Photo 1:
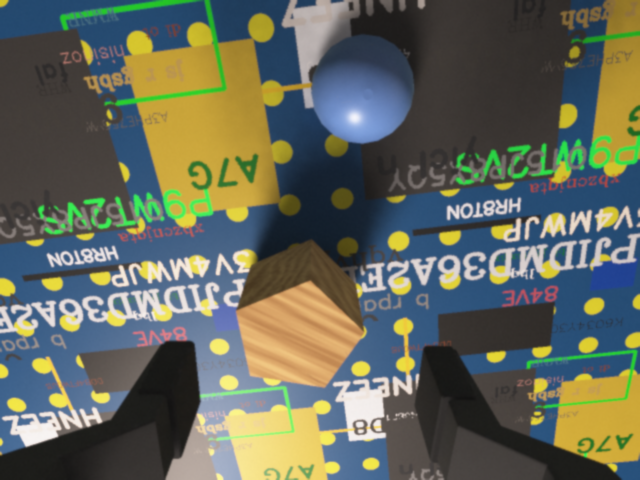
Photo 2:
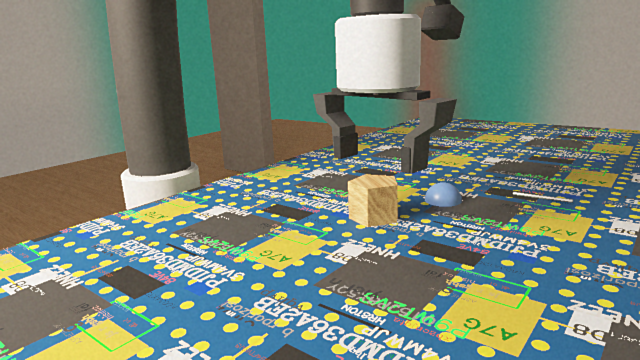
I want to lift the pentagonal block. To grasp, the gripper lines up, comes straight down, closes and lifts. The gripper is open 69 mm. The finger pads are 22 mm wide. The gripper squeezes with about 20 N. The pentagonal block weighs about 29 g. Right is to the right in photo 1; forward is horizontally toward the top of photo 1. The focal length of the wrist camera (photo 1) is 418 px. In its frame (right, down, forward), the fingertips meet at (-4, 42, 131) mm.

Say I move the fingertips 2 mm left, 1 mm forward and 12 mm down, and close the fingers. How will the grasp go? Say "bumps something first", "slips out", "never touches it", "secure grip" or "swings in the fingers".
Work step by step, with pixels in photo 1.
Open fingertips: (200, 347) and (403, 351)
Their height above the table: 42 mm
Way in: clear.
Between the pads: nothing. They close 6 mm short of it.
Answer: never touches it
